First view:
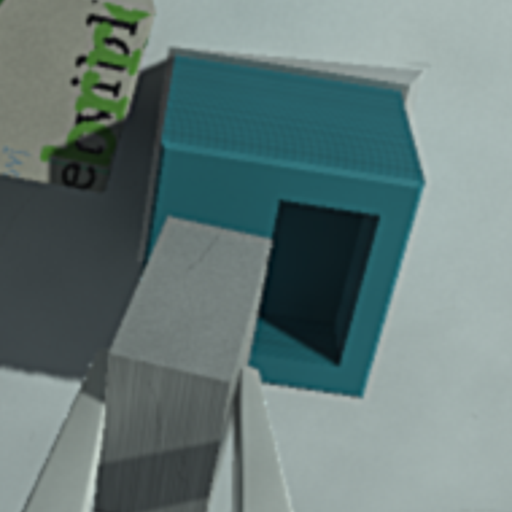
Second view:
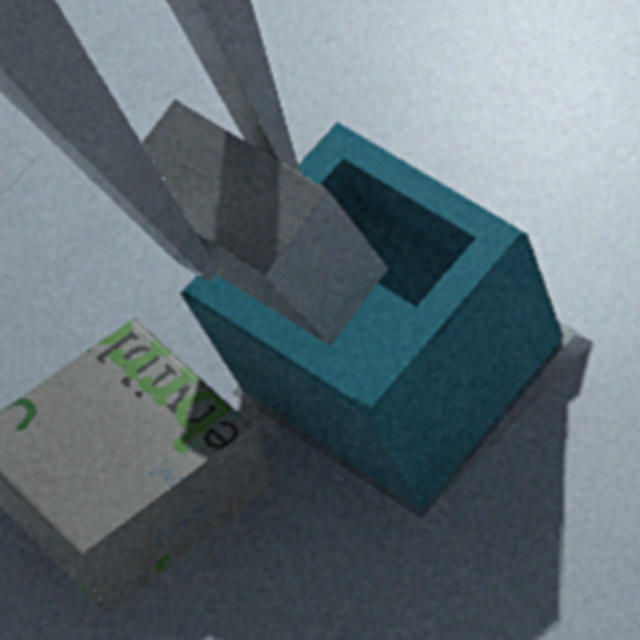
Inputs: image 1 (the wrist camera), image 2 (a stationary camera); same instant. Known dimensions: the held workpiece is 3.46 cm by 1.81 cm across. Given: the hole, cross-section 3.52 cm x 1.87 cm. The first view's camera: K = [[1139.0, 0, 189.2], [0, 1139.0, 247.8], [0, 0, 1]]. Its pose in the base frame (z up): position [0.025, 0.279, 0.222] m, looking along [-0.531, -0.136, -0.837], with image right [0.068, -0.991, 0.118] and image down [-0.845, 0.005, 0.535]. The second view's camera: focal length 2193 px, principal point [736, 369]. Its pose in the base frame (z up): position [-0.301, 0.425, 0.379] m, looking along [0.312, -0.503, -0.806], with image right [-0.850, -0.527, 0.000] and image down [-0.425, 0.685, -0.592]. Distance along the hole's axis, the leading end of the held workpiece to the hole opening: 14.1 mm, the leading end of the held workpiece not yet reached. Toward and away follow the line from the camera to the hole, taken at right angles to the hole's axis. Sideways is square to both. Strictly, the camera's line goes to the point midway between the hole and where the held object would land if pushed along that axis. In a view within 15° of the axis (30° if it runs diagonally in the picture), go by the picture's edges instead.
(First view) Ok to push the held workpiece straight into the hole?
Not yet. Tilt the held workpiece's back end 10° right and 3° closer to the camera, pivoting on its leading end. Move the held workpiece 19.1 mm right and 5.0 mm farther from the camera. Then slide it straight in.
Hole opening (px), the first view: [310, 287]
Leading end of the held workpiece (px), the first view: [207, 306]
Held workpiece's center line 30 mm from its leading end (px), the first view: [168, 419]
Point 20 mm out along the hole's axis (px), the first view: [315, 349]
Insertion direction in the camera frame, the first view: [0.05, -0.52, 0.85]
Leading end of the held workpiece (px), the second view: [288, 263]
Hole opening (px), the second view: [379, 231]
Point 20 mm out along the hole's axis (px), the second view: [353, 175]
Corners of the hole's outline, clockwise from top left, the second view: [343, 157], [477, 237], [416, 307], [282, 224]
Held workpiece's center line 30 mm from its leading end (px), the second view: [233, 201]
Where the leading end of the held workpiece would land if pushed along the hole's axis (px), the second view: [308, 300]
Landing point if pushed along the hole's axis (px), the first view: [209, 265]
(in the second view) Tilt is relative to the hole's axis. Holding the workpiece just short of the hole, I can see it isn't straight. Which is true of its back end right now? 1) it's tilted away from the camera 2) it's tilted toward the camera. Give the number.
2
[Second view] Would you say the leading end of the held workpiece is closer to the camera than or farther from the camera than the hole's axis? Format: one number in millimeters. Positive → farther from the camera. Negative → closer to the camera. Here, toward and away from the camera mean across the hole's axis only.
-7.6
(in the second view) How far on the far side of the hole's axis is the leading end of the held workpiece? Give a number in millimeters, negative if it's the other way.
-7.6
